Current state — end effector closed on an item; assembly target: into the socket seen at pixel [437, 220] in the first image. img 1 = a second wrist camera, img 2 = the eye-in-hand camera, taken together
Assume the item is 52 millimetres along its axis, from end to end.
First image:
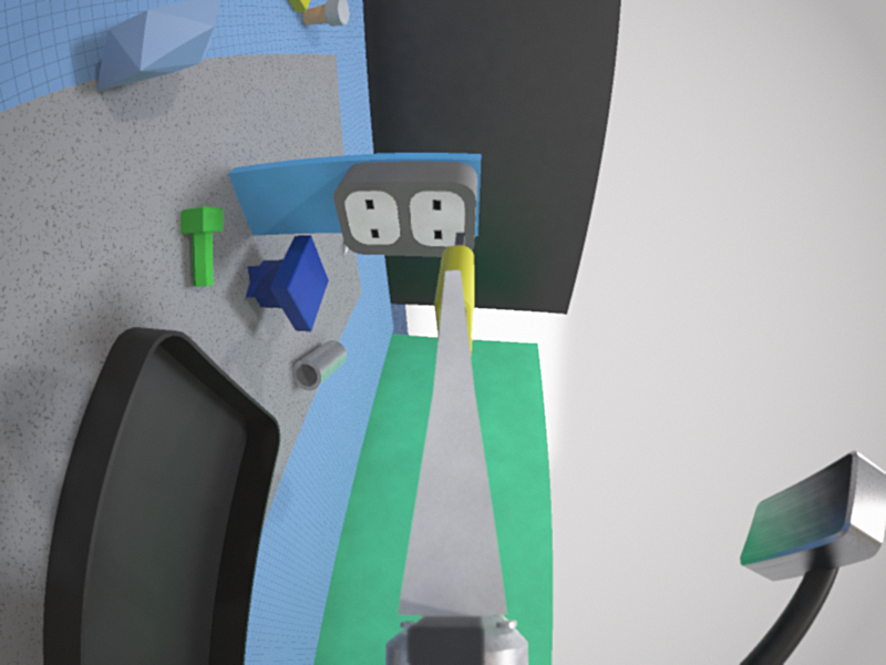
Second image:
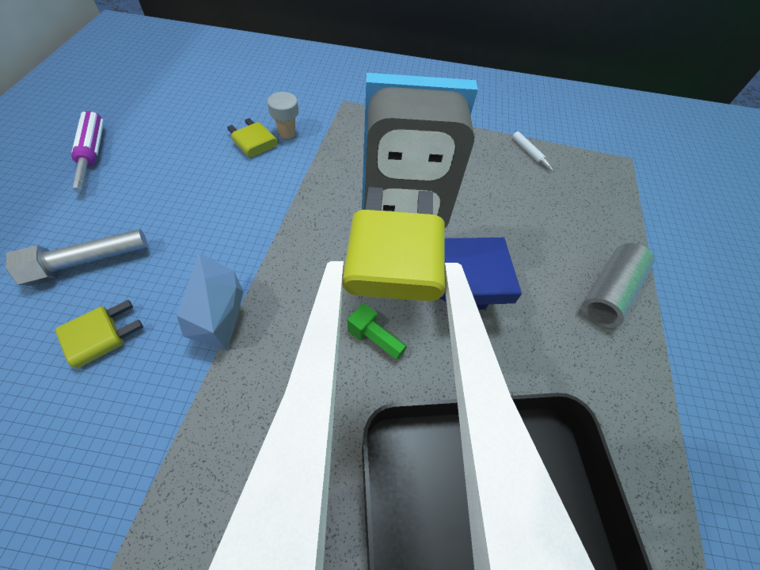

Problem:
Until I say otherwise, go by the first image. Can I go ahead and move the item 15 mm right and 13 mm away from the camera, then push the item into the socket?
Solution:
Not yet. That move goes the wrong way. Tilt the item's back end 4.2° away from the camera, pivoting on its leading end. Roll it 2.9° clockwise, as seen from its back end. Shift the item 15 mm left and 13 mm away from the camera. Then slide it straight in.
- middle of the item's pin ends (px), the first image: (461, 256)
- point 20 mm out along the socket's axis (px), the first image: (433, 240)
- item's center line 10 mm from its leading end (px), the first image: (460, 268)
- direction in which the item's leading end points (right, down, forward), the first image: [0.10, -0.74, 0.67]
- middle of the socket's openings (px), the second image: (415, 157)
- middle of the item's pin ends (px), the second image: (400, 191)
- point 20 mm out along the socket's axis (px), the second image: (416, 183)
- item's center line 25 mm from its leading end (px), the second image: (397, 235)
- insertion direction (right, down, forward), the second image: [0.01, -0.84, 0.54]
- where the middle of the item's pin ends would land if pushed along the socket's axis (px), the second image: (399, 128)
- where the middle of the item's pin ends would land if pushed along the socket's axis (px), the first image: (466, 206)

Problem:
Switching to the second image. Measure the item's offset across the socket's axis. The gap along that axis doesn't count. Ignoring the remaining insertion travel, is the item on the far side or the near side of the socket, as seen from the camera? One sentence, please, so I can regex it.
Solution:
It is on the near side.
